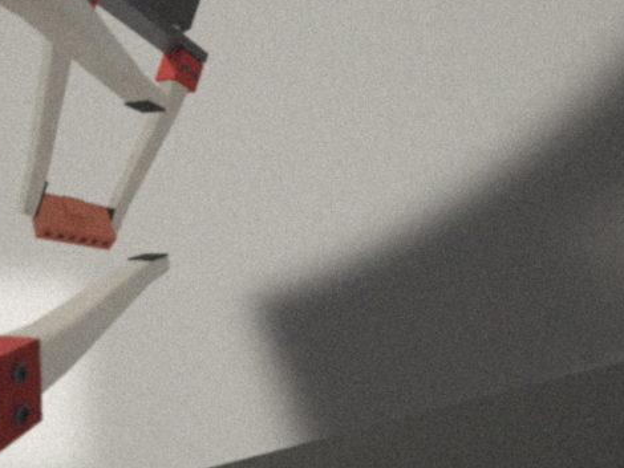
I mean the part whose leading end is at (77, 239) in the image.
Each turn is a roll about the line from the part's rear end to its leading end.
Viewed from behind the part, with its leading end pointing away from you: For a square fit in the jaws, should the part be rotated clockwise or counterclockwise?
counterclockwise
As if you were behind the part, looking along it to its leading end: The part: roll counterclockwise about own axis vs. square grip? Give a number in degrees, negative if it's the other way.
-9.4
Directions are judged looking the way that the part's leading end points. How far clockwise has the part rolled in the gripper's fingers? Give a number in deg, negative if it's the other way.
9.4
